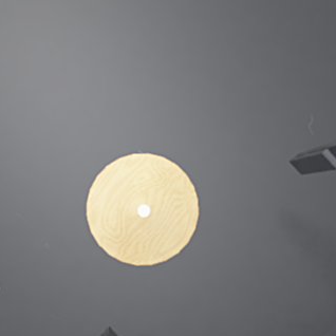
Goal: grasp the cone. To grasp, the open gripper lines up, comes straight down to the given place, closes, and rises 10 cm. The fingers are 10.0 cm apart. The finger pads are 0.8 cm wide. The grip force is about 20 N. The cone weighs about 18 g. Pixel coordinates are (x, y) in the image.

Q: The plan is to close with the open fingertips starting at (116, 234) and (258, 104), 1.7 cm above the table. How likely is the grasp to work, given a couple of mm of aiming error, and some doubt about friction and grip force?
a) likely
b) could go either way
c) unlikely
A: c
